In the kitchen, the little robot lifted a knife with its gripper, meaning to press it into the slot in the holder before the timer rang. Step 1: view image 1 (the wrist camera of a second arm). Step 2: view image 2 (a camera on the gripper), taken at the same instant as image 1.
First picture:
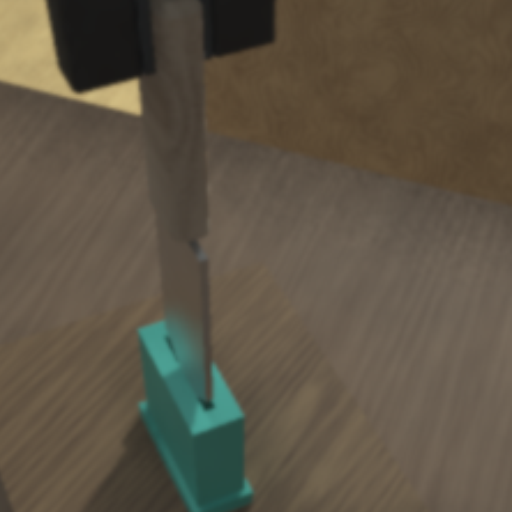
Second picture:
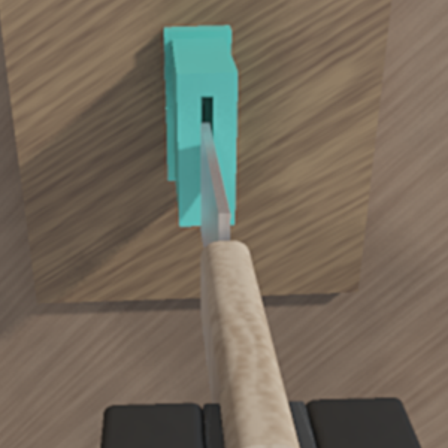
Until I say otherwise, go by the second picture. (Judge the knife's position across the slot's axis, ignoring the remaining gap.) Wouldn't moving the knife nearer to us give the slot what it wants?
Yes
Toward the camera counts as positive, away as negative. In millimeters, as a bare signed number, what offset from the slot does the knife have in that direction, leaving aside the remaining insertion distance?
-3
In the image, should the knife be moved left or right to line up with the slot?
Right
